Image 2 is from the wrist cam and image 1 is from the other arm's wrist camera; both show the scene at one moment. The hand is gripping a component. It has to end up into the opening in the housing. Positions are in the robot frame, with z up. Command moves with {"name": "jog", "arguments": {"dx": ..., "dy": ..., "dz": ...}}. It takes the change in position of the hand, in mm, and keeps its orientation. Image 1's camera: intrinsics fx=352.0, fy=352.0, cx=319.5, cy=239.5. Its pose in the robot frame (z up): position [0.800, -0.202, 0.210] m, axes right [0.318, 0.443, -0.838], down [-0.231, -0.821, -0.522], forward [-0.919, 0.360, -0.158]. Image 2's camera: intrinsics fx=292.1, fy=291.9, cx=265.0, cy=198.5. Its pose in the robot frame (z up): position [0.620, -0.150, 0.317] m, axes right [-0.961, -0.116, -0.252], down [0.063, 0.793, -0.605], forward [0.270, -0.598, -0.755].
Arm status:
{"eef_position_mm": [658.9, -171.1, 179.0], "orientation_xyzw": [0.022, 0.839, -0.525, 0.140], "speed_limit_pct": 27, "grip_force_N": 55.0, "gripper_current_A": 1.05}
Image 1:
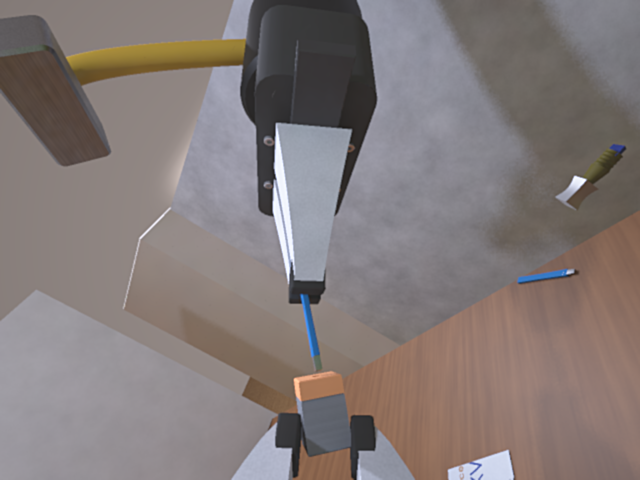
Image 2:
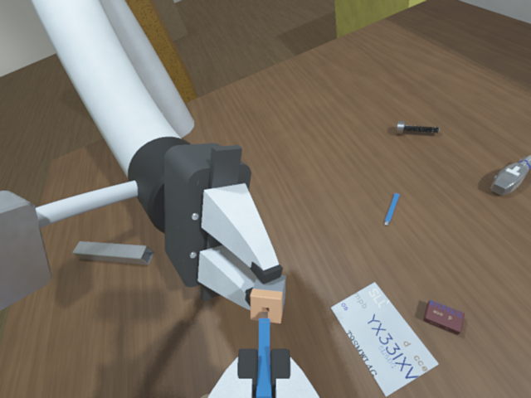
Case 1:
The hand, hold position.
{"name": "jog", "arguments": {"dx": 0.0, "dy": 0.0, "dz": 0.0}}
